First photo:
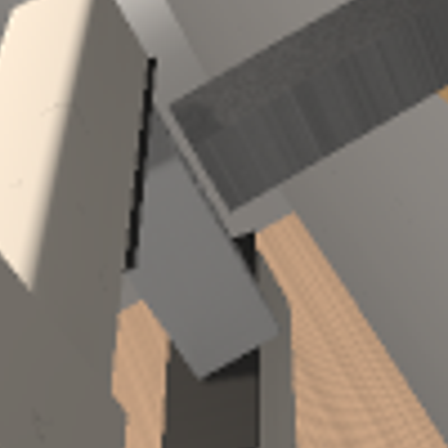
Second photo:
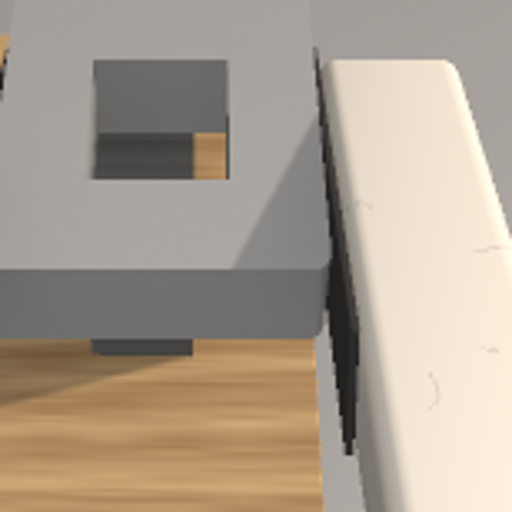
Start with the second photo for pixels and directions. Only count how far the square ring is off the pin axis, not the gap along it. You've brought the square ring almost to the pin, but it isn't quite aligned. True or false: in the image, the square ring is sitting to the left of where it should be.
False
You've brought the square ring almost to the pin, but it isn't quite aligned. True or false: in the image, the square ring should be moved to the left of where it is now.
True
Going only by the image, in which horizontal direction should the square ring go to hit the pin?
Leftward
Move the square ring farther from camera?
Yes
